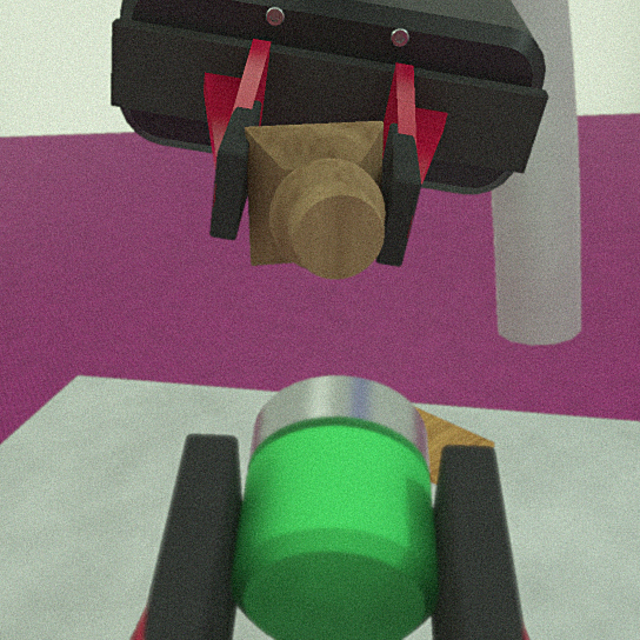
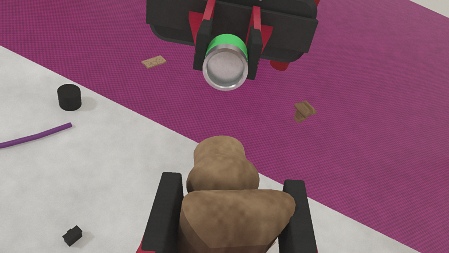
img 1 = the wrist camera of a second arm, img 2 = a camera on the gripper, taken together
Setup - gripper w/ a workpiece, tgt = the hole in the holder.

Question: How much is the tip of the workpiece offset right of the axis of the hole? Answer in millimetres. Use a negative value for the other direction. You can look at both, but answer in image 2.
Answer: 0.9
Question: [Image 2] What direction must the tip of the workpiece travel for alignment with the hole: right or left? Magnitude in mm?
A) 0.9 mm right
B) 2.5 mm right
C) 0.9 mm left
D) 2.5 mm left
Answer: C
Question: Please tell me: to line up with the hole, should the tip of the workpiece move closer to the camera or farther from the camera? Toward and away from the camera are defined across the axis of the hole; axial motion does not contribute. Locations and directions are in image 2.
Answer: closer
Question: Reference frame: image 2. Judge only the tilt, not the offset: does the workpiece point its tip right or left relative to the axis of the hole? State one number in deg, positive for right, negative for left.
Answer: -11
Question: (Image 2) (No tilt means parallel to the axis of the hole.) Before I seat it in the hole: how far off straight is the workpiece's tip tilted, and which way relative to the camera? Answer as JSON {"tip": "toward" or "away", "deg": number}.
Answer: {"tip": "toward", "deg": 14}
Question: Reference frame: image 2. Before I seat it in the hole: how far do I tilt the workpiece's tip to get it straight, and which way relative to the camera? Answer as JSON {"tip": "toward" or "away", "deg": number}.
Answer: {"tip": "away", "deg": 14}
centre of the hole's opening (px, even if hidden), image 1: (339, 440)
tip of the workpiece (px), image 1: (339, 238)
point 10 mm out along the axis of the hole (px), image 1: (341, 386)
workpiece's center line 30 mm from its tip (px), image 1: (313, 192)
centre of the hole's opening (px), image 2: (225, 70)
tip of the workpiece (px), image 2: (218, 150)
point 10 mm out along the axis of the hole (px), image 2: (224, 79)
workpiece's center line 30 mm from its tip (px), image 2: (230, 234)
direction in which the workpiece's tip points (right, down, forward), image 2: [-0.12, -0.75, 0.65]
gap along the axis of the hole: 56.8 mm
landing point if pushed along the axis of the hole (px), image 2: (225, 81)
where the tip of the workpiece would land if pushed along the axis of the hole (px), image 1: (328, 468)
